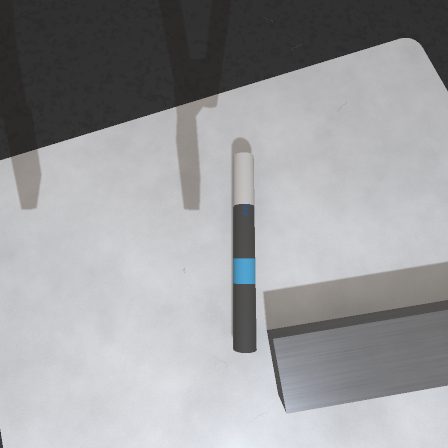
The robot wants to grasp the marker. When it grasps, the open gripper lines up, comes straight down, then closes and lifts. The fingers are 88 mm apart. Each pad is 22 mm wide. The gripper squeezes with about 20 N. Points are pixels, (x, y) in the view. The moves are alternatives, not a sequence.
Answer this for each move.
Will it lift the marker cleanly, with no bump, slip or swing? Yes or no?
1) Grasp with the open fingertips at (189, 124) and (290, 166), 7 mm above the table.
No
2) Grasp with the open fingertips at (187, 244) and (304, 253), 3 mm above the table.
Yes
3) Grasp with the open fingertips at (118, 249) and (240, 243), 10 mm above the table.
No
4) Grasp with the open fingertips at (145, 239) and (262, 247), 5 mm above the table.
Yes
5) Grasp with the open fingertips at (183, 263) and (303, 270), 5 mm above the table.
Yes
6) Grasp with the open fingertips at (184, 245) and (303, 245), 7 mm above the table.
Yes
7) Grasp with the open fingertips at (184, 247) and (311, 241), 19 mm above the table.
No
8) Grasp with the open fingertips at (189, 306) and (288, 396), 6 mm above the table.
No
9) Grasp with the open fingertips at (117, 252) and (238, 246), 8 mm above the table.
No
